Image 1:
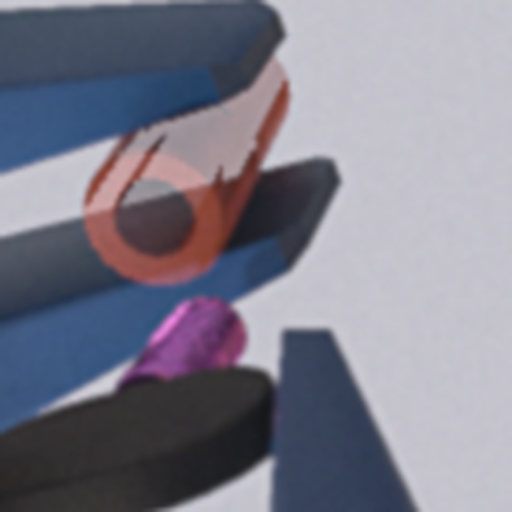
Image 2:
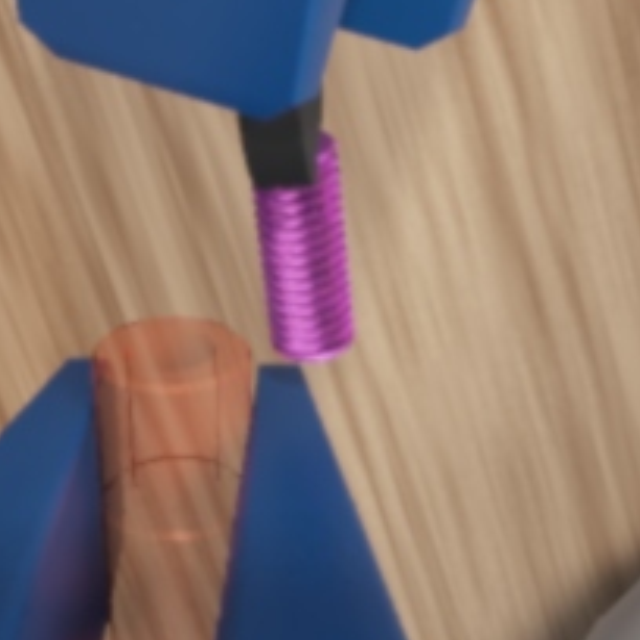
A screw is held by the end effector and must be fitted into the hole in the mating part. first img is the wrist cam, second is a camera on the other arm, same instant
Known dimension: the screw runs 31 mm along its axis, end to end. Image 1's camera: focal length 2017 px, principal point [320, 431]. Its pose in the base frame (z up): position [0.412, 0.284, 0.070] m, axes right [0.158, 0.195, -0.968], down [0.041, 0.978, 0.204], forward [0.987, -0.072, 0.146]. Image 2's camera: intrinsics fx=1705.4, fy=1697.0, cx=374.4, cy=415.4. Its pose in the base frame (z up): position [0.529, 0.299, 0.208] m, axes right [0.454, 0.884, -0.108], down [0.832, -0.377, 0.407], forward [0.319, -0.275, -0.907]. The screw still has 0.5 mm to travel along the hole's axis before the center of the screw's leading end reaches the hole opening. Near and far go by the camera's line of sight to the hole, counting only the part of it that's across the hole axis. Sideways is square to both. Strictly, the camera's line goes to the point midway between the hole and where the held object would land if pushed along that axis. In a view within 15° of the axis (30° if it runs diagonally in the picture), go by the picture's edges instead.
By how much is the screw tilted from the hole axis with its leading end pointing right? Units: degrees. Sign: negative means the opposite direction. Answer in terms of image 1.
+7
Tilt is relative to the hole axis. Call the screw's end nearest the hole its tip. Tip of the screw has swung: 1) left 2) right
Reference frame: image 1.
2
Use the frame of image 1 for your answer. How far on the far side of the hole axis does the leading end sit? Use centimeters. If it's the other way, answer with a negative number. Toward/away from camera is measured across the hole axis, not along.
+0.60
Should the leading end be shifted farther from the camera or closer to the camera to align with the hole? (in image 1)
Closer
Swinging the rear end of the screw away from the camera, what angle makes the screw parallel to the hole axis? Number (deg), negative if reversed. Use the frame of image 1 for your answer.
+1
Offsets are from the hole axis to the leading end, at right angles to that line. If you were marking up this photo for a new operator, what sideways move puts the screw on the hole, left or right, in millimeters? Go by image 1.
Left, 7.7 mm
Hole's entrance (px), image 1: [154, 218]
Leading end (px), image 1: [211, 332]
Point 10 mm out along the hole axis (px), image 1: [122, 271]
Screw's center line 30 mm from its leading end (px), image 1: [74, 500]
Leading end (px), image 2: [313, 341]
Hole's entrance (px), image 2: [171, 349]
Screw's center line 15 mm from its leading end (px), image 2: [291, 144]
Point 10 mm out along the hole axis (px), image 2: [166, 216]
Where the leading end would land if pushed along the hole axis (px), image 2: [313, 347]
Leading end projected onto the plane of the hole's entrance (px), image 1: [213, 330]
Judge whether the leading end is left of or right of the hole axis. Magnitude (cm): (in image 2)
Right, 0.98 cm
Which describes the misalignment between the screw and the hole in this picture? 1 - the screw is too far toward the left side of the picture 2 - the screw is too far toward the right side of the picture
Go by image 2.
2
